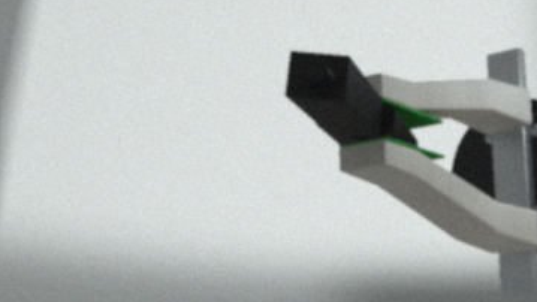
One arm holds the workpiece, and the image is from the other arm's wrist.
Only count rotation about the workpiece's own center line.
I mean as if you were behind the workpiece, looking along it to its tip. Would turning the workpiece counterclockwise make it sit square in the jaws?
No
